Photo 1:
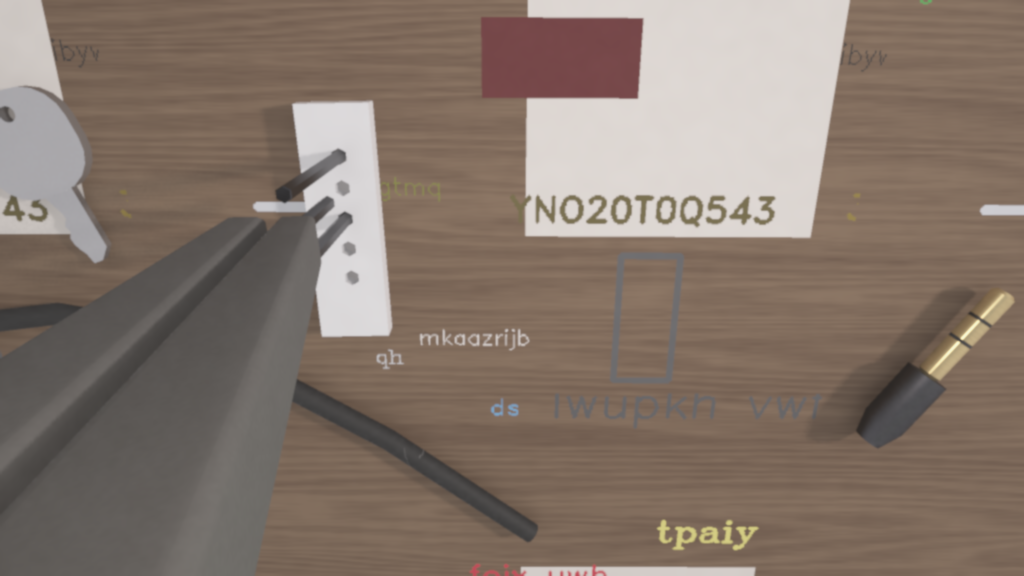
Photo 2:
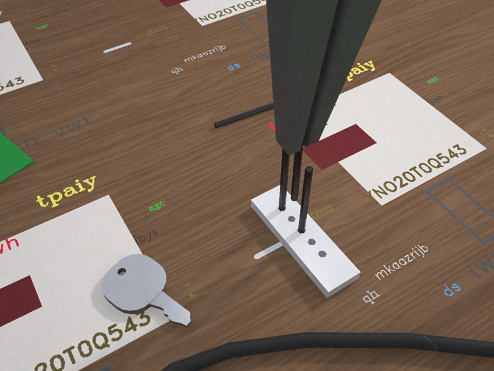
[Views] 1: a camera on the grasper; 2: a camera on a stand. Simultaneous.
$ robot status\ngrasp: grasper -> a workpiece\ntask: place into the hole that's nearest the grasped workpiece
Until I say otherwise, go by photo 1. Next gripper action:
It's lined up and straight, so slide it straight in.
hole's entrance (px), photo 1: [342, 188]
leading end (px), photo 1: [328, 202]
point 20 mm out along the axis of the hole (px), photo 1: [321, 206]
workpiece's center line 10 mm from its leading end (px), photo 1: [316, 212]
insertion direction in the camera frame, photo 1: [0.00, -0.35, 0.94]
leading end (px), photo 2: [294, 199]
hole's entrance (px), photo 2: [291, 218]
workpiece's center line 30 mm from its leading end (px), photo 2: [298, 154]
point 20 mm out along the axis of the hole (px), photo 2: [294, 193]
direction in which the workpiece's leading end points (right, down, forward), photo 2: [0.01, 0.65, 0.76]
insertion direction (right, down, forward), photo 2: [0.01, 0.65, 0.76]
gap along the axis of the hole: 15.6 mm
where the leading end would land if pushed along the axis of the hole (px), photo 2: [292, 218]
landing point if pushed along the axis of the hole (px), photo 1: [343, 188]
